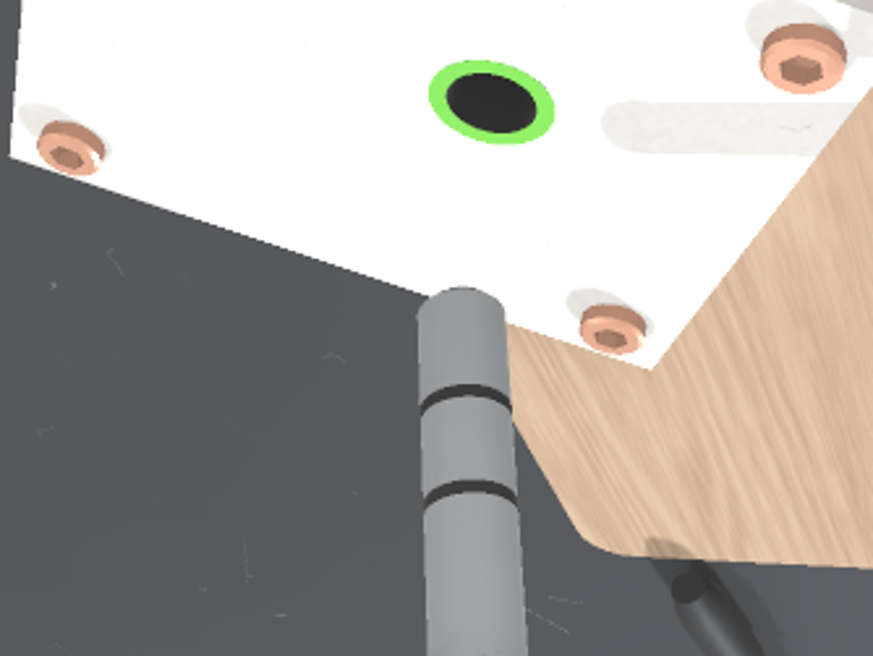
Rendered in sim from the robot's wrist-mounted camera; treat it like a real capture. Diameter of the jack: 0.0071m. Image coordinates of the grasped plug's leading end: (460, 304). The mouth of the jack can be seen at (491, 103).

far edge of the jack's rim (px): (484, 130)
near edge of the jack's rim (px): (498, 74)
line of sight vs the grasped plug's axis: 54°
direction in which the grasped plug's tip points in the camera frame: [-0.01, -0.81, 0.59]
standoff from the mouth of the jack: 16.6 mm
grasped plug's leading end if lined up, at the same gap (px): (443, 281)
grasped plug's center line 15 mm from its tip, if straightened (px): (413, 485)
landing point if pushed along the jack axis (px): (506, 127)
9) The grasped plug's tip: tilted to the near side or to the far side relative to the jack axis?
far side
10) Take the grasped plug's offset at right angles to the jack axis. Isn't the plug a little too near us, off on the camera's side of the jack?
No
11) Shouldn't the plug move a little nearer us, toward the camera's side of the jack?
Yes
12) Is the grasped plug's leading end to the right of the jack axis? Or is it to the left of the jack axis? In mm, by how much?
1.6 mm right
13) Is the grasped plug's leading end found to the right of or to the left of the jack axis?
right
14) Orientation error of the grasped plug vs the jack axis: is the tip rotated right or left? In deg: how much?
14° left
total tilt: 15°
